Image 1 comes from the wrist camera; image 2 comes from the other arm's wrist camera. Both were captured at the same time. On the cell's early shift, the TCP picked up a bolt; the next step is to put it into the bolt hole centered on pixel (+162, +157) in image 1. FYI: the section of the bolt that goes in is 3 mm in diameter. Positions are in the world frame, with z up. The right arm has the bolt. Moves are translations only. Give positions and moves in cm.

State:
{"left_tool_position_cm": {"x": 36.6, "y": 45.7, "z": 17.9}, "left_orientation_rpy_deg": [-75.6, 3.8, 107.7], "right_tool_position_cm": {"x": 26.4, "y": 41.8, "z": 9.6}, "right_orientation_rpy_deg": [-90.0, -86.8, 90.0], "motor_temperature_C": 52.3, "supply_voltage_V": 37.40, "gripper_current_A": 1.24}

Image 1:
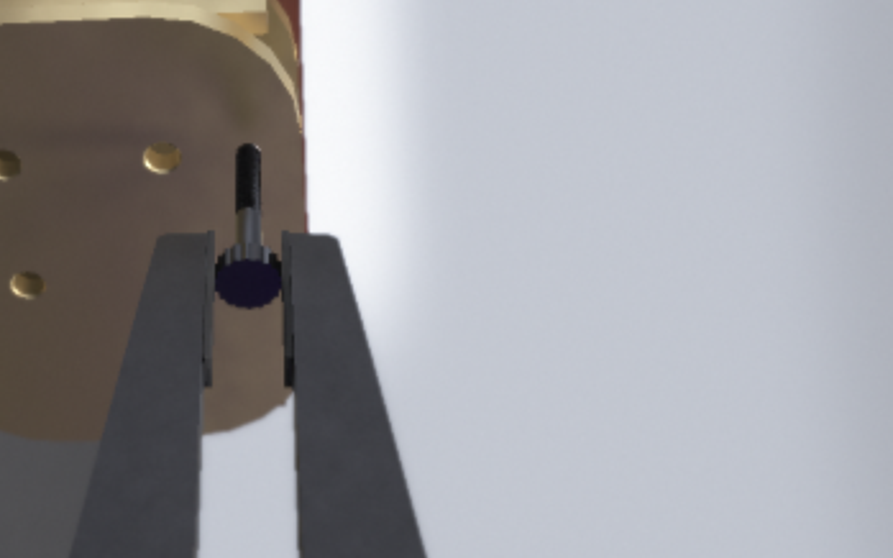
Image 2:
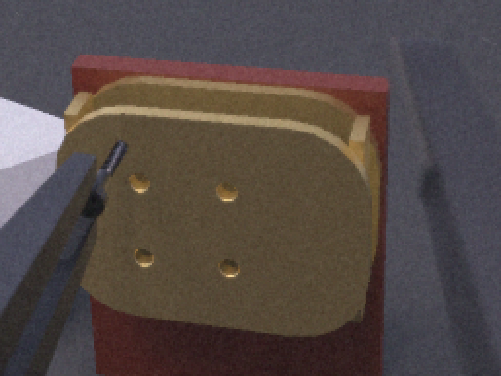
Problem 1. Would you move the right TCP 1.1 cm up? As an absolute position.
{"x": 26.4, "y": 41.8, "z": 10.7}
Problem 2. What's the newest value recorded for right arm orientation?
[-90.0, -86.8, 90.0]
